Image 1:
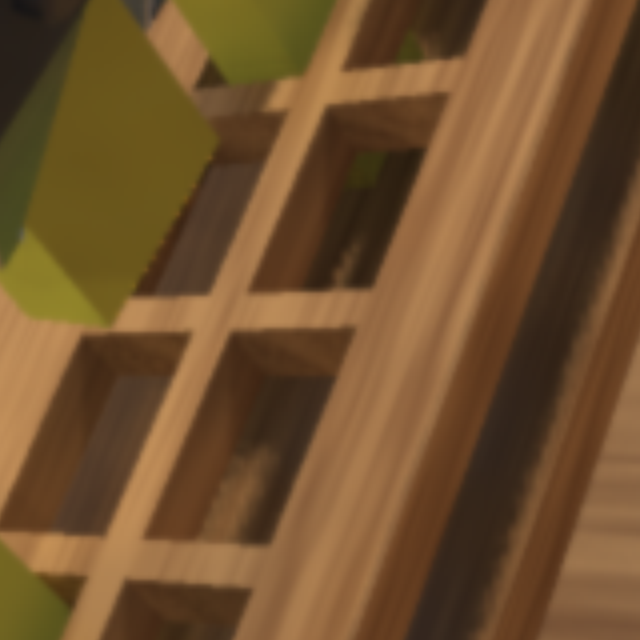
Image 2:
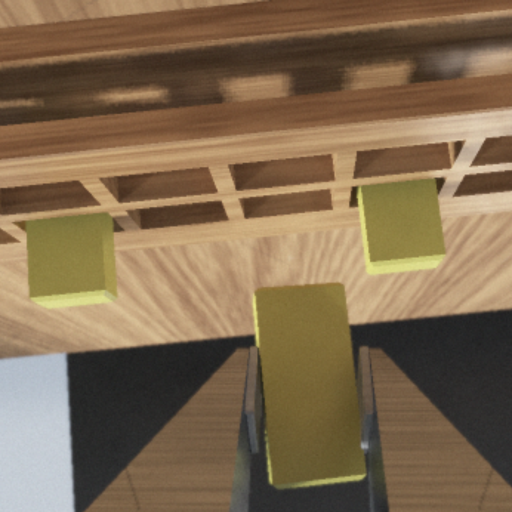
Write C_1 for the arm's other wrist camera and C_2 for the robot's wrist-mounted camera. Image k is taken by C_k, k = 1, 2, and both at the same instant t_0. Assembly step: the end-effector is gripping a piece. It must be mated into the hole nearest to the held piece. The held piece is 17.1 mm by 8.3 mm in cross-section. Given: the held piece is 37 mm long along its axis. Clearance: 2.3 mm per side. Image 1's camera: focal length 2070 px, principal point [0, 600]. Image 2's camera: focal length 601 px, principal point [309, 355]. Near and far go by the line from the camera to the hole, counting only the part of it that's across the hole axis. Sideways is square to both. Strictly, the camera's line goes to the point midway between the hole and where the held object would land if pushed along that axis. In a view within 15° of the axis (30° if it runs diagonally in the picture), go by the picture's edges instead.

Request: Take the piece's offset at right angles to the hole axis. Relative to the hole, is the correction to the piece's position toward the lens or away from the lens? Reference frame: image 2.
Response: Away from the lens

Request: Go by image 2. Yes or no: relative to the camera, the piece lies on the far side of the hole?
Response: No

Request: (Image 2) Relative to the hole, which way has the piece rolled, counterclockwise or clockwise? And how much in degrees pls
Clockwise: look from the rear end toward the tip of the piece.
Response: 8 degrees clockwise

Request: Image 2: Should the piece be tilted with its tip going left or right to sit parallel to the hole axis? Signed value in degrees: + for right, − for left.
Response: 0

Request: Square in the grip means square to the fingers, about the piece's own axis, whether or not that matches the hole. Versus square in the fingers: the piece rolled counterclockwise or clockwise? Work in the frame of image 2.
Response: Clockwise
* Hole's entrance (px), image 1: [249, 433]
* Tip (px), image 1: [130, 237]
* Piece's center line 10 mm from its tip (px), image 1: [59, 147]
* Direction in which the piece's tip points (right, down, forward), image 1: [0.54, 0.52, 0.67]
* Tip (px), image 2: [297, 289]
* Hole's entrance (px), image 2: [284, 173]
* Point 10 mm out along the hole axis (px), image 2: [289, 219]
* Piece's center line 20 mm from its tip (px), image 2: [307, 391]
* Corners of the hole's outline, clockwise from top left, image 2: [227, 164], [337, 153], [335, 180], [236, 191]
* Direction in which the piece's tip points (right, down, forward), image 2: [-0.10, -0.99, 0.14]
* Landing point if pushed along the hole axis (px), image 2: [284, 165]
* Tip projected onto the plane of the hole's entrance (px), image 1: [285, 435]
